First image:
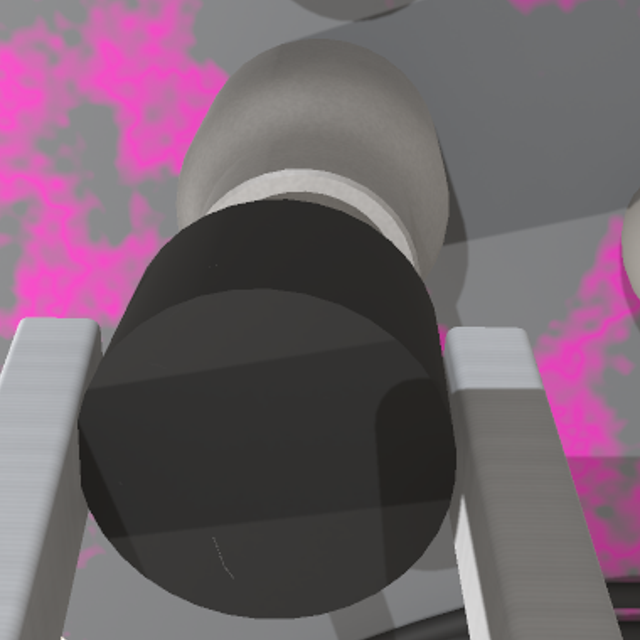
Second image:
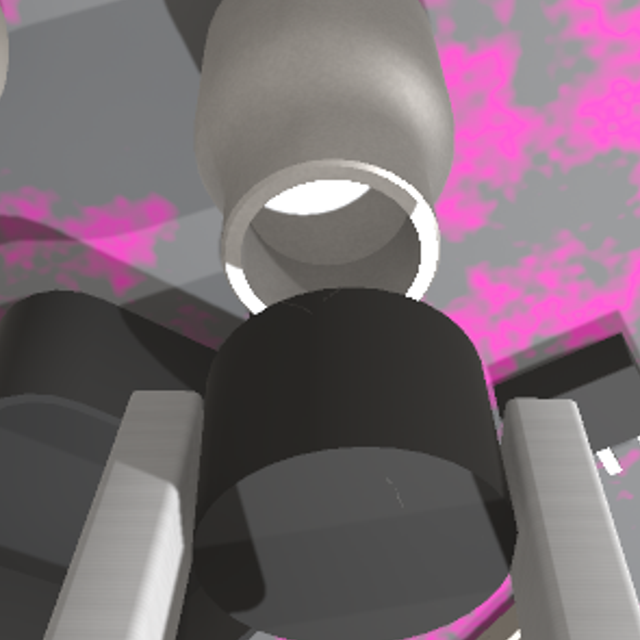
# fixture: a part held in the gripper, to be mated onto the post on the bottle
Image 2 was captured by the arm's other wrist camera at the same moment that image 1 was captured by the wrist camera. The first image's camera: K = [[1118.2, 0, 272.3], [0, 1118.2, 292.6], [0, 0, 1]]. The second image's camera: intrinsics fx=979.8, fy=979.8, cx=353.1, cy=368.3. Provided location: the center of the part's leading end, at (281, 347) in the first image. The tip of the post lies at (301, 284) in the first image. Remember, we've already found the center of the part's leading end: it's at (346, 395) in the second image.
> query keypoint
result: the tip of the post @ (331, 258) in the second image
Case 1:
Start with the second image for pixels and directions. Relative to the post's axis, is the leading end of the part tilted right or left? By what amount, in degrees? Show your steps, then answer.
Leading end at (346, 395)
20 mm back along its center line: (353, 508)
If it were straight, that would be at (353, 508)
The difference has a component of 0.0 px right
At about 8.1 px/mm, that's 0.0 / 8.1 = 0.0 mm
Its tail end leans asin(0.0 / 20) = 0° that way
Answer: 0°

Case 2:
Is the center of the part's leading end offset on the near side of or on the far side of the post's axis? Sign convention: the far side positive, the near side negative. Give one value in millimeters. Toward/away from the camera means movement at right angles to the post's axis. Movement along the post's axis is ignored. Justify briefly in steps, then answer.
The second image: leading end at (346, 395), post at (331, 258)
The first image: leading end at (281, 347), post at (301, 284)
Let g be the gap along the axis, d the offset away from the second image's camera, and s the offset to the right in the second image
s ≈ 0.9 mm
In the second image it looks 18.9 mm out along the axis: 0.59 g + 0.81 d = 18.9
In the first image it looks 8.0 mm out along the axis: 0.38 g - 0.91 d + 0.13 s = 8.0
Solving: g = 27.9 mm, d = 3.0 mm
Answer: 3.0

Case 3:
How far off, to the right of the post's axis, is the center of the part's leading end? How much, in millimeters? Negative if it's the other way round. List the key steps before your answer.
Leading end at (346, 395), post at (331, 258)
Gap along the axis ≈ 27.8 mm
Pushed straight on, it lands at (338, 273)
Its miss has a component of 6.0 px right
Scale that way ≈ 6.32 px/mm
Offset = 6.0 / 6.32 = 0.9 mm
Answer: 0.9
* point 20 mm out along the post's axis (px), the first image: (293, 342)
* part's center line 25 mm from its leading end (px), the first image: (265, 452)
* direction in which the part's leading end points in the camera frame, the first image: [0.07, -0.39, 0.92]
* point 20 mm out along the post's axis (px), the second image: (336, 342)
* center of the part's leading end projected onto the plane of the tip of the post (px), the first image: (294, 264)

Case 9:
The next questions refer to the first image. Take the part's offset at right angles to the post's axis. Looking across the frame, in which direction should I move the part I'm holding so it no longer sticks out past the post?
To the right.

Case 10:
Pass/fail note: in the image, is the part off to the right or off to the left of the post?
Off to the left

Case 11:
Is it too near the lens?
Yes

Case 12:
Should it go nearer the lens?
No
